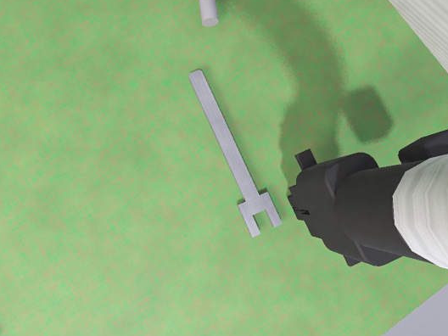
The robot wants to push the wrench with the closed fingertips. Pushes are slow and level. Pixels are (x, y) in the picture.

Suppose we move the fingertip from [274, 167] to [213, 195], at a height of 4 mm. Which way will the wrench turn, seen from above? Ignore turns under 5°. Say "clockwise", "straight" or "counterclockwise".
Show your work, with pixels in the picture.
In the picture, it goes mostly left.
The center of mass is at [232, 156].
The push's line passes below the center of mass.
Pushing left, below the center of mass, turns it clockwise.
Answer: clockwise
